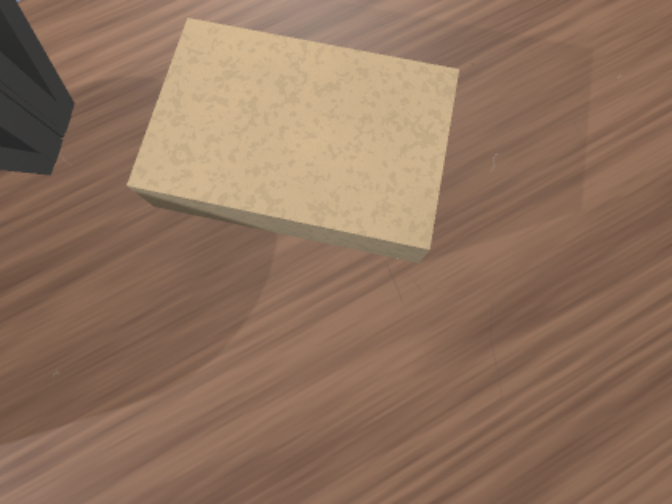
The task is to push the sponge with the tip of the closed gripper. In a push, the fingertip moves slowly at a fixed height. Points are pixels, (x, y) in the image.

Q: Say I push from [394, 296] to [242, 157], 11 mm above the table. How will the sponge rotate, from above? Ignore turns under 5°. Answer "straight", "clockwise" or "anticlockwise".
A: clockwise
